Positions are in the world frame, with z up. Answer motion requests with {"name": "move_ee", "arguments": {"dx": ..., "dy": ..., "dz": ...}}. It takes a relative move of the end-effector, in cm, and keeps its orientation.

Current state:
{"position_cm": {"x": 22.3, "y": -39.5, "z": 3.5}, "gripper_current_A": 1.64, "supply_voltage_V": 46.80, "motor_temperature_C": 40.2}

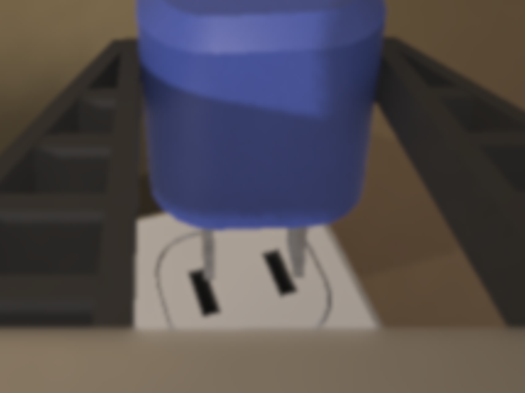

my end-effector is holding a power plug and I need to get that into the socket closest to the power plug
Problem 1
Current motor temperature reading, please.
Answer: 40.2 C
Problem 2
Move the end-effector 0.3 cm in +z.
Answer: {"name": "move_ee", "arguments": {"dx": 0.0, "dy": 0.0, "dz": 0.3}}
